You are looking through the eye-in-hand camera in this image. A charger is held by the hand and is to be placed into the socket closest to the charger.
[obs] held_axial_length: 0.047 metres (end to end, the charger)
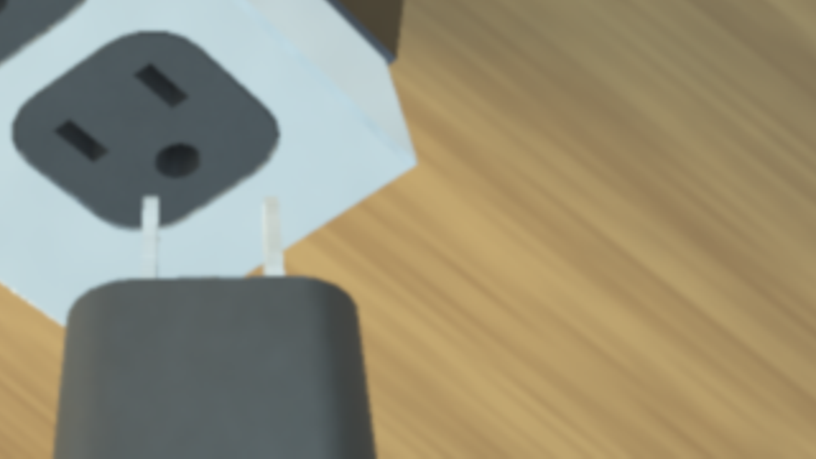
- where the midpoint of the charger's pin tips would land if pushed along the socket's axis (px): (193, 111)
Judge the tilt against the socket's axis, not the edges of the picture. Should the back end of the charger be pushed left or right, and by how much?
Right, 5°
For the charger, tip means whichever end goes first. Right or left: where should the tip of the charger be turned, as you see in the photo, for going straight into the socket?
left
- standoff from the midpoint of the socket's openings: 21.5 mm
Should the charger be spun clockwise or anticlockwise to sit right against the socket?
anticlockwise
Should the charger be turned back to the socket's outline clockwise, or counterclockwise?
counterclockwise
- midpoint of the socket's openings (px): (148, 136)
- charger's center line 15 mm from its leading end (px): (212, 367)
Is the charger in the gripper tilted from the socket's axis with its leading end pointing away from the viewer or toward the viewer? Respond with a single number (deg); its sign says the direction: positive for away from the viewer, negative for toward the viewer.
+1
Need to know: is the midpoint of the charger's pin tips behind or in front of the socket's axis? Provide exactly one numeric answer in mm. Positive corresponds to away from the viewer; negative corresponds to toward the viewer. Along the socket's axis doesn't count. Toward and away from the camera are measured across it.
-3.1
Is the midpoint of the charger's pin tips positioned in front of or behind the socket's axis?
in front
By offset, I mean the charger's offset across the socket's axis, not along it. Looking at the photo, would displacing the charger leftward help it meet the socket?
Yes
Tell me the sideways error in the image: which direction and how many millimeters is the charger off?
Right, 5.8 mm
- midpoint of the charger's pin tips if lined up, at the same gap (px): (159, 275)
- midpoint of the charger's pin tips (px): (210, 249)
